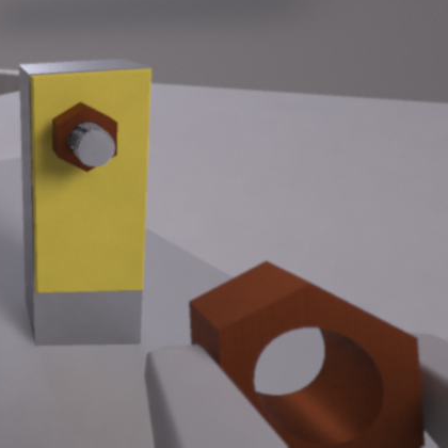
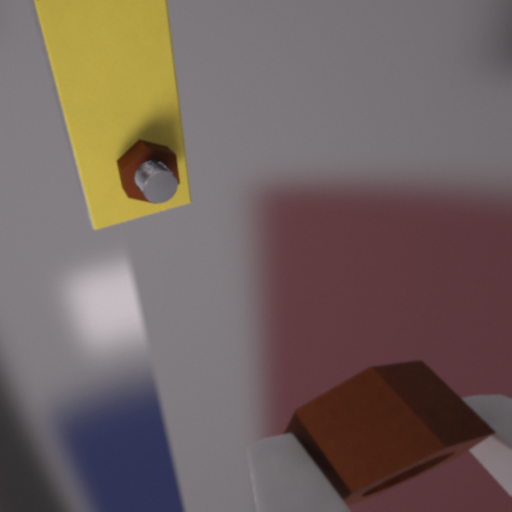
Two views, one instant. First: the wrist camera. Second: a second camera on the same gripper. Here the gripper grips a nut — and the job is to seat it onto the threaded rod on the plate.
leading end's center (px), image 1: (270, 345)
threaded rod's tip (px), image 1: (96, 149)
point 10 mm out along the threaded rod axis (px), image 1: (105, 158)
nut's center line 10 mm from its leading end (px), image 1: (316, 384)
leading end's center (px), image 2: (346, 400)
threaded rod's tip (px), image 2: (161, 188)
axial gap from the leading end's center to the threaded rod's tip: 85.8 mm
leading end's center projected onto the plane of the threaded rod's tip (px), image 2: (161, 182)
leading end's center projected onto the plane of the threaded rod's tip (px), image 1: (94, 155)

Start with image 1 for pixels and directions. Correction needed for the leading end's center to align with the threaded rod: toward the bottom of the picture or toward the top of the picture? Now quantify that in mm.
up, 1.9 mm

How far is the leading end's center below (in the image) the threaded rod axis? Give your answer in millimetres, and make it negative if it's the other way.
1.9

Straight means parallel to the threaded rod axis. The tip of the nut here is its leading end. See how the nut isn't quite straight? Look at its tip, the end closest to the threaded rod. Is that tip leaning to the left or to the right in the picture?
Right

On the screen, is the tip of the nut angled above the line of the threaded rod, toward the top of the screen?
No

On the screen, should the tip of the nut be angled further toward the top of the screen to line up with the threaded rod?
Yes

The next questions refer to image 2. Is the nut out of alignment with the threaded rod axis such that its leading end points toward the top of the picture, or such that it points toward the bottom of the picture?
up
